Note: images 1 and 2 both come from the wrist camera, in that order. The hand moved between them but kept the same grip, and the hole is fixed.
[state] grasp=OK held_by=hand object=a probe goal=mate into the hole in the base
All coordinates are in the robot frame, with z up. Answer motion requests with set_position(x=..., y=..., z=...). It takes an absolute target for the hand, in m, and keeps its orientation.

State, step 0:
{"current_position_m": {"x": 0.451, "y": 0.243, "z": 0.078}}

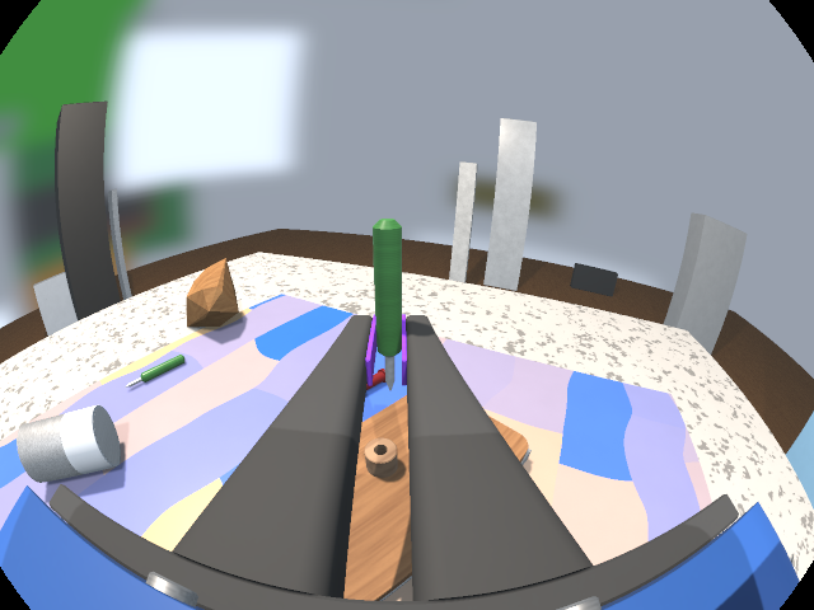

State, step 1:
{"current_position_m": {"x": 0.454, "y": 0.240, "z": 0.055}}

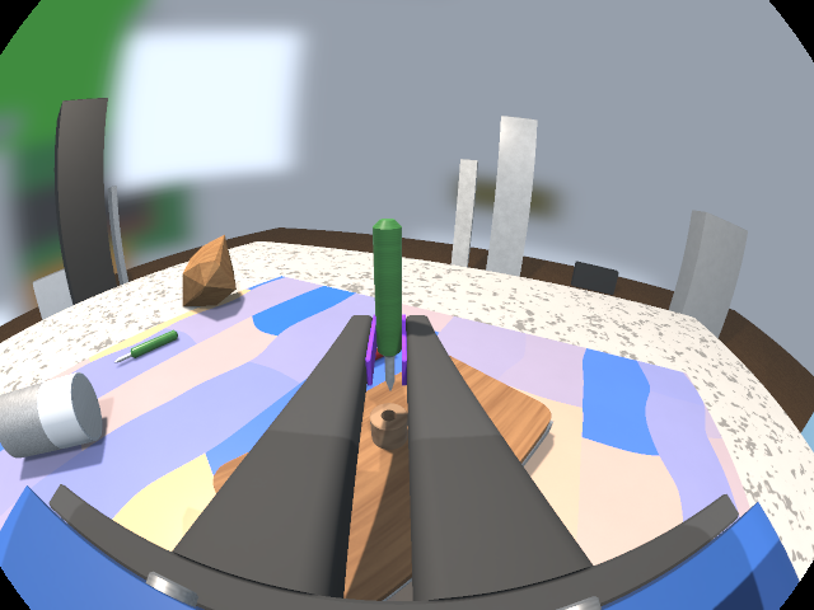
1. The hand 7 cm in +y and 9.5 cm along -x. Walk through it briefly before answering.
Now at {"x": 0.454, "y": 0.240, "z": 0.055}
Move by {"x": -0.095, "y": 0.070, "z": 0.000}
x: 0.454 - 0.095 = 0.359
y: 0.240 + 0.070 = 0.310
z: 0.055 + 0.000 = 0.055
So: set_position(x=0.359, y=0.310, z=0.055)
